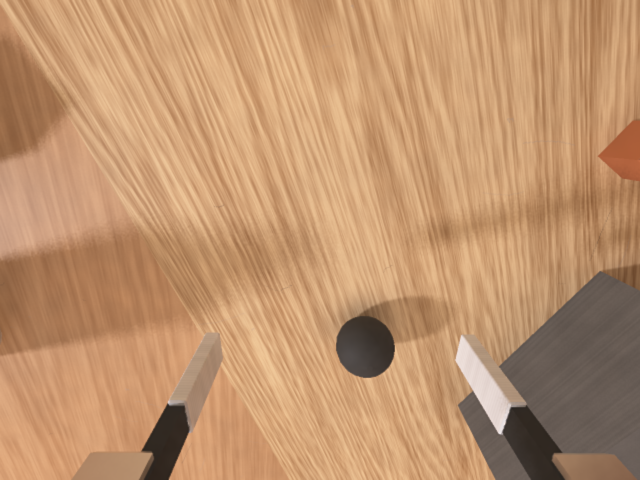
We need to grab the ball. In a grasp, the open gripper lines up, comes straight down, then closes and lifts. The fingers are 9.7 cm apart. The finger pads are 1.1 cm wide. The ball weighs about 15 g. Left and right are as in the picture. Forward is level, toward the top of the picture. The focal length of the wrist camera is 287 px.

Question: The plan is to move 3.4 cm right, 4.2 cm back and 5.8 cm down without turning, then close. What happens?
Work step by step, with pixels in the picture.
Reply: Open fingertips: (310, 333) and (458, 334)
Their height above the table: 0.8 cm
Way in: clear.
The fingers overlap it by 2.8 cm from their tips.
Width at the pads: 3.5 cm
Once gripped, the pads press on it head-on.
Weight: about 15 g
Center of mass: (364, 345), 0.0 cm horizontally from the middle of where it's gripped
The pads can hold that.
Answer: It's held firmly, and lifts cleanly.

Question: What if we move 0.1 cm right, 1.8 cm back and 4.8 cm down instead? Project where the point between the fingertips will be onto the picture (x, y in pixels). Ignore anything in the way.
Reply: (336, 313)

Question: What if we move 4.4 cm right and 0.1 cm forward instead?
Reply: (447, 344)
